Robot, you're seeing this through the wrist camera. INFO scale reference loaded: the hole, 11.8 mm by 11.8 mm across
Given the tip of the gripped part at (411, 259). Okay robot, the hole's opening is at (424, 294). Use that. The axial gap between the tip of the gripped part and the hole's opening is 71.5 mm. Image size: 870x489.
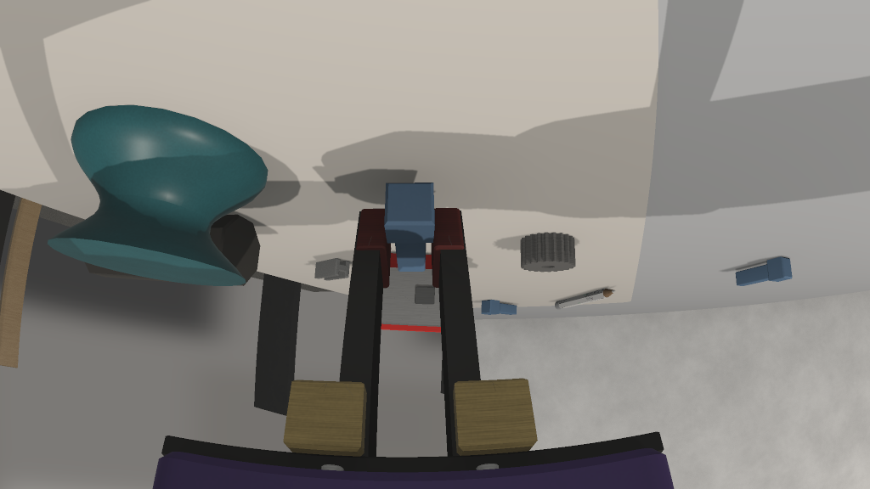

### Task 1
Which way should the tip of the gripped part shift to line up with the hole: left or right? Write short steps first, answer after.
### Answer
Leading end at (411, 259), hole at (424, 294)
Gap along the axis ≈ 71.5 mm
Pushed straight in, it lands at (416, 285)
Its miss has a component of 8.2 px left
Scale that way ≈ 1.69 px/mm
Offset = 8.2 / 1.69 = 4.9 mm
Final answer: right
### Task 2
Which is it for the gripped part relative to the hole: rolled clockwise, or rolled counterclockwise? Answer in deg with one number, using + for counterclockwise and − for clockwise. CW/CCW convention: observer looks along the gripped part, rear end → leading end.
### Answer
+3
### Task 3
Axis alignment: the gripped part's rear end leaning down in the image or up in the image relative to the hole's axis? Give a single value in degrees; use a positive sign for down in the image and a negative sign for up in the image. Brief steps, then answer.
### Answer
Leading end at (411, 259)
30 mm back along its center line: (410, 228)
If it were straight, that would be at (408, 241)
The difference has a component of 13.4 px up in the image
At about 2.68 px/mm, that's 13.4 / 2.68 = 5.0 mm
Its rear end leans asin(5.0 / 30) = 10° that way, so its leading end points down in the image
Final answer: -10
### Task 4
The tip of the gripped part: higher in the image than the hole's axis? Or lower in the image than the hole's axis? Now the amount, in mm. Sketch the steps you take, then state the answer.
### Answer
Leading end at (411, 259), hole at (424, 294)
Gap along the axis ≈ 71.5 mm
Pushed straight in, it lands at (416, 285)
Its miss has a component of 8.6 px up in the image
Scale that way ≈ 1.67 px/mm
Offset = 8.6 / 1.67 = 5.1 mm
Final answer: 5.1 mm higher
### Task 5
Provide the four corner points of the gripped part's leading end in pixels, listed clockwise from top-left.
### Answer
(400, 249), (422, 249), (423, 270), (400, 270)
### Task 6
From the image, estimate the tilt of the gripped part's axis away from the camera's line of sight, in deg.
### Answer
22
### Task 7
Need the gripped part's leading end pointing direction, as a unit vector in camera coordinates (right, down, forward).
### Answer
[-0.03, 0.41, 0.91]
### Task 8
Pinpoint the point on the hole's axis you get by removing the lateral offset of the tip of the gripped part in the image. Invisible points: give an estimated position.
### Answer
(422, 271)
